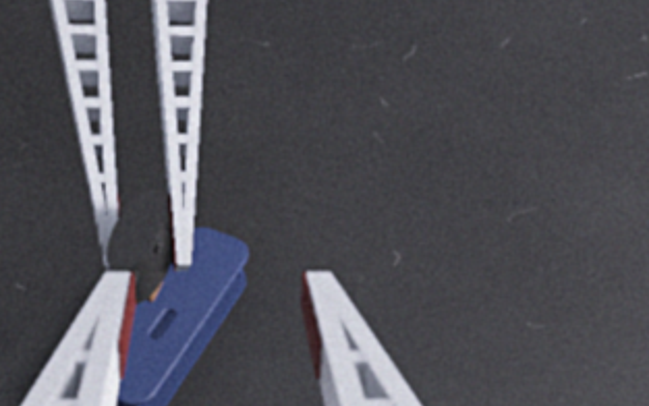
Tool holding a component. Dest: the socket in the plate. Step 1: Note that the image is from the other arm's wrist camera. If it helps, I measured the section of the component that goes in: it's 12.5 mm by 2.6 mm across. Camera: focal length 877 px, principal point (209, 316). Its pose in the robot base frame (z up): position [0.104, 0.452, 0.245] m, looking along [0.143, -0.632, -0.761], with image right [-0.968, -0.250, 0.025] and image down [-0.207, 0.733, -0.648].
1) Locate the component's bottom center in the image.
(156, 286)
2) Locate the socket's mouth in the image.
(162, 323)
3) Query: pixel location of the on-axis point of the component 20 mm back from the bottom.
(145, 256)
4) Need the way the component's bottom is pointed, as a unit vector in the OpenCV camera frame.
[0.11, 0.42, 0.90]
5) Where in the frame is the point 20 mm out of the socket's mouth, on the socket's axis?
(161, 283)
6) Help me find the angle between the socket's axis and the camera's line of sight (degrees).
40.0
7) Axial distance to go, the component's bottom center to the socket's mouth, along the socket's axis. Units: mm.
18.9 mm
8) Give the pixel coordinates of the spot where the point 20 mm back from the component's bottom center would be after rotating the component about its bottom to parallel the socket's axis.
(155, 242)
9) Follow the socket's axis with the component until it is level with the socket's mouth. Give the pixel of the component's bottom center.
(157, 323)
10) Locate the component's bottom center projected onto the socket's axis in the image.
(161, 285)
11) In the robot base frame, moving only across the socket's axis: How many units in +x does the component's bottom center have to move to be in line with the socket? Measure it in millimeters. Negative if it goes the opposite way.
-1.5
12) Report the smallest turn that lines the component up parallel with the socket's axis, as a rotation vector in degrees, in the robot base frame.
[17, -4, 0]
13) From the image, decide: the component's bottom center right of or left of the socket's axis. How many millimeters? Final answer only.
1.6 mm left
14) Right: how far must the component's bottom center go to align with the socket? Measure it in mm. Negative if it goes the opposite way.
1.6
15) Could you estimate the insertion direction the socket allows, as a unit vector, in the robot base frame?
[0.00, 0.00, -1.00]
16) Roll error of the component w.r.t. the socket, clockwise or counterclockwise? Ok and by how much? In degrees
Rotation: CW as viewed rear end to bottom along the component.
3.8° counterclockwise
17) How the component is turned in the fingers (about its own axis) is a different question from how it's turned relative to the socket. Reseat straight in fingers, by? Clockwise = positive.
-29.1°
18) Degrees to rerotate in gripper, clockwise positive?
-29.1°
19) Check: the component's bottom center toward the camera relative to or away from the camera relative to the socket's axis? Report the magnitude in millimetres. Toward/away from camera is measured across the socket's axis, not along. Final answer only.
0.1 mm toward
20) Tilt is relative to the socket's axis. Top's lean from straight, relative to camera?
15.1° toward the camera.
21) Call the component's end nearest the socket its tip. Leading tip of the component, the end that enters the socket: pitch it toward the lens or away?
Toward the lens
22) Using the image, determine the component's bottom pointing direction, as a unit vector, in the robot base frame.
[-0.07, -0.29, -0.95]
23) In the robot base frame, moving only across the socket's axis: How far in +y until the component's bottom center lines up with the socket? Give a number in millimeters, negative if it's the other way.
-0.6
